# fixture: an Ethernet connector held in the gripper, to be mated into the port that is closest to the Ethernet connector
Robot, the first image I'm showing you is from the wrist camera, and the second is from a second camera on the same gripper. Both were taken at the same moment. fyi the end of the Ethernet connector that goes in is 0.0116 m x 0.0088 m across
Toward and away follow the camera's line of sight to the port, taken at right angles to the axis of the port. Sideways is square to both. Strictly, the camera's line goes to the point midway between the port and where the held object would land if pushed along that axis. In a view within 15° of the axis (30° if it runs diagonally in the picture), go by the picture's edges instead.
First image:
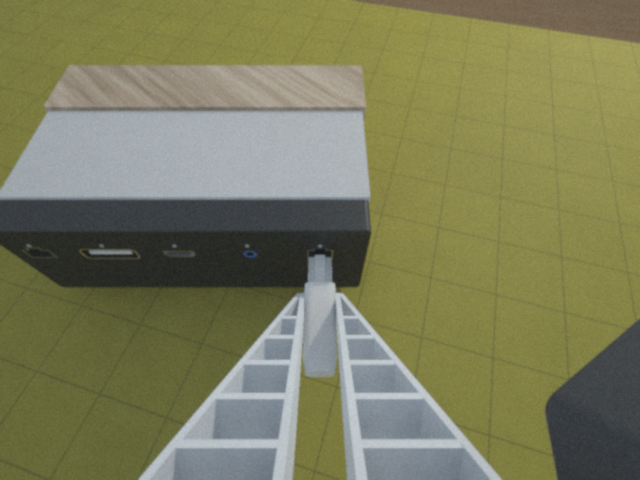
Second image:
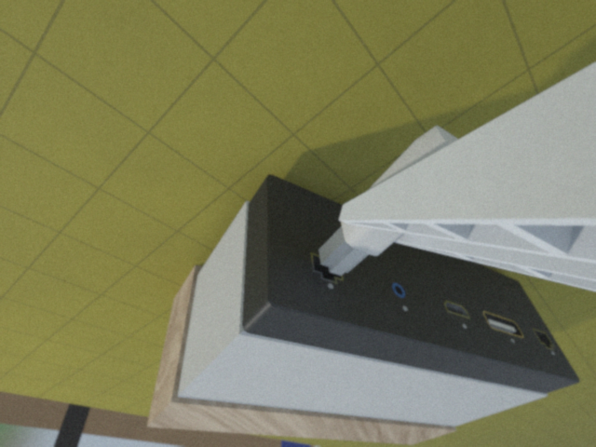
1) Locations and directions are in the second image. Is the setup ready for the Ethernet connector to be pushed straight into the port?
Yes. It's lined up and straight, so guide it straight in.
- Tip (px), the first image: (320, 260)
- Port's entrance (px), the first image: (320, 254)
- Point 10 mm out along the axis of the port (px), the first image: (320, 271)
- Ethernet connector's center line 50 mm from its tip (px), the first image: (319, 360)
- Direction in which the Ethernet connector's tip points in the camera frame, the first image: [0.00, -0.85, 0.53]
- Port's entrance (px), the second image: (327, 266)
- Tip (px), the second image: (332, 261)
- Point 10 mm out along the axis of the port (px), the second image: (343, 251)
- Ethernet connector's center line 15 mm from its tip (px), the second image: (358, 236)
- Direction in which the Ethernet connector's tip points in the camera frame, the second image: [-0.52, 0.62, 0.59]
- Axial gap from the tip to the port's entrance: 3.6 mm
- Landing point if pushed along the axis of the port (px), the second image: (327, 266)
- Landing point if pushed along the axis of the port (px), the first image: (320, 254)
